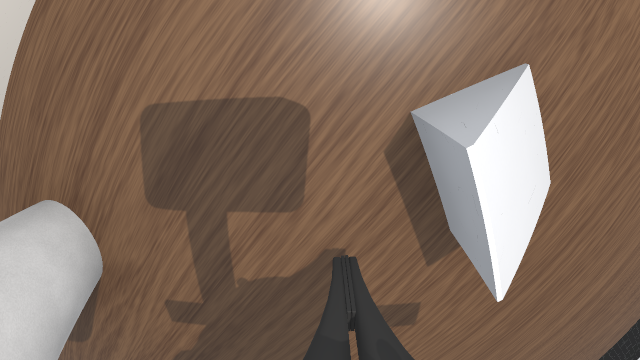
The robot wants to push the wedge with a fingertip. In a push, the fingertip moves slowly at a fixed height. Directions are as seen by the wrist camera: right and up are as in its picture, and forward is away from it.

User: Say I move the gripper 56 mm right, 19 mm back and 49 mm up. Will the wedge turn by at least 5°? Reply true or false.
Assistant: true

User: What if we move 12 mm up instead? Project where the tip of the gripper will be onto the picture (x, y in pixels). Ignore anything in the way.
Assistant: (344, 235)

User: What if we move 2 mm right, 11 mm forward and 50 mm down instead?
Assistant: (344, 355)
